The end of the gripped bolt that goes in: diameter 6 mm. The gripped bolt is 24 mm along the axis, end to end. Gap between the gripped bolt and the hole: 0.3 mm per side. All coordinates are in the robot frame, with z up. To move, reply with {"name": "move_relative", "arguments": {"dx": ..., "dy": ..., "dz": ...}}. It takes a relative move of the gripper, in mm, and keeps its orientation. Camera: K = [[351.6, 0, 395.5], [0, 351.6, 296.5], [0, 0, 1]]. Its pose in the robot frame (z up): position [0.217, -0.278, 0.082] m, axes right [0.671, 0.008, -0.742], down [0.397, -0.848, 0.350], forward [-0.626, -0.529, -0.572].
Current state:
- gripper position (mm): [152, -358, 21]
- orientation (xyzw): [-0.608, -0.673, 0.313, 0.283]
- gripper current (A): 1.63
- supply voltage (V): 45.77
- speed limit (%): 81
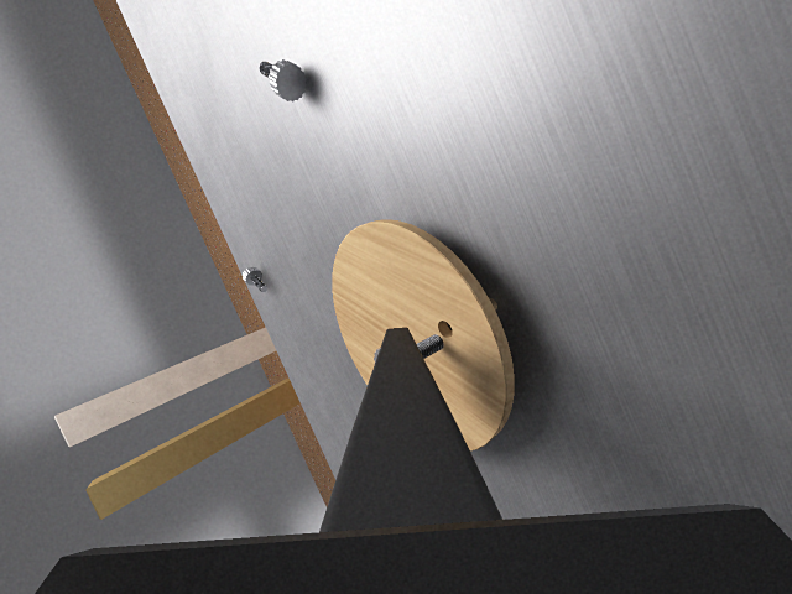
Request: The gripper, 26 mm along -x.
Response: {"name": "move_relative", "arguments": {"dx": -26, "dy": 0, "dz": 0}}
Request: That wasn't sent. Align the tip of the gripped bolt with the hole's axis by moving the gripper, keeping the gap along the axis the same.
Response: {"name": "move_relative", "arguments": {"dx": 2, "dy": 7, "dz": 0}}
